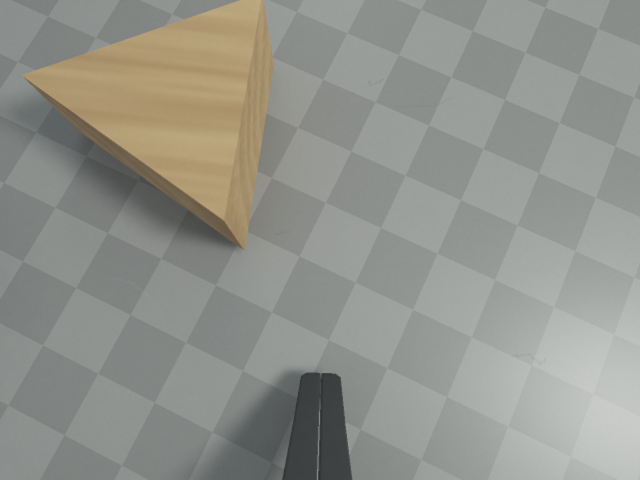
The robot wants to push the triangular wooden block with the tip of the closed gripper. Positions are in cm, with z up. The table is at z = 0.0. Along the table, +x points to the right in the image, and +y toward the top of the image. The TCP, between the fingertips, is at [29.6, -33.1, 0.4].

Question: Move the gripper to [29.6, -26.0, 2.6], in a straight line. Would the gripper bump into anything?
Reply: No.

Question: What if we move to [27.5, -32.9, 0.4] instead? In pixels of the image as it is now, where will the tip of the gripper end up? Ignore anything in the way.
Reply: [225, 370]
